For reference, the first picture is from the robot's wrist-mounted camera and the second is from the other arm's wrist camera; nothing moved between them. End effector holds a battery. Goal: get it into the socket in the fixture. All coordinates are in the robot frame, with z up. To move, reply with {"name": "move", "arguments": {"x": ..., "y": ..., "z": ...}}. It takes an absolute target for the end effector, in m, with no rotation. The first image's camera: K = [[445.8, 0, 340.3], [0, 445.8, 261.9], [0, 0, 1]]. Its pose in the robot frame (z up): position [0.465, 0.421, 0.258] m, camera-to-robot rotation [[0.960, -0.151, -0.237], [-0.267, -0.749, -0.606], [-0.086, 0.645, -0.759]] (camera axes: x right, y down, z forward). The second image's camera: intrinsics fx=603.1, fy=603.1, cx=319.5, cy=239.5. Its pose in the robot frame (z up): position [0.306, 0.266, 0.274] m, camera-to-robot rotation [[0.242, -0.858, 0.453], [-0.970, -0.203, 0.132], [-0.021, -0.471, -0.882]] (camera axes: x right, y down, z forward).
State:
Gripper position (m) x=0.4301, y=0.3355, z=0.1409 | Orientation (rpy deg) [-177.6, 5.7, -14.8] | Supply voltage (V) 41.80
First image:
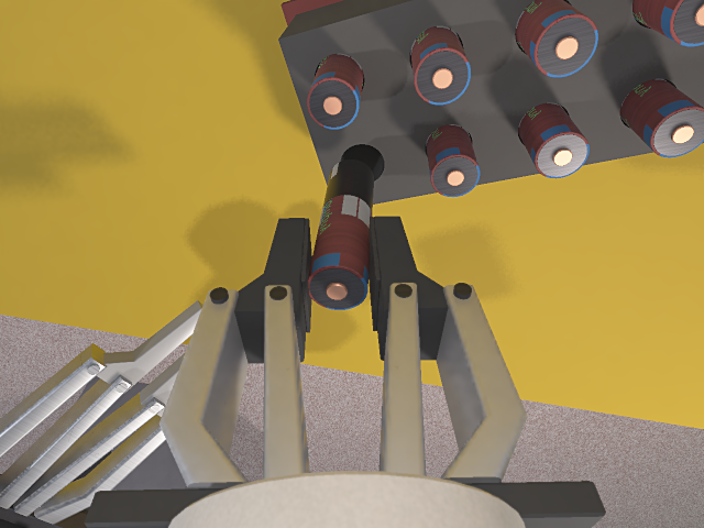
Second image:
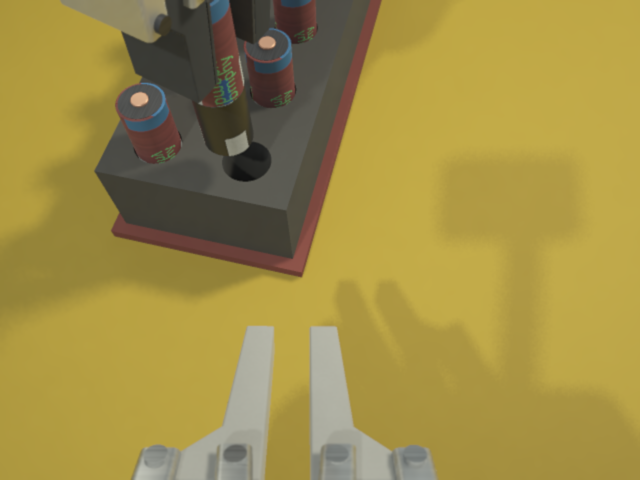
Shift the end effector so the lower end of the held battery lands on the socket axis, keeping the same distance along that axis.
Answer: {"name": "move", "arguments": {"x": 0.4327, "y": 0.3319, "z": 0.1409}}
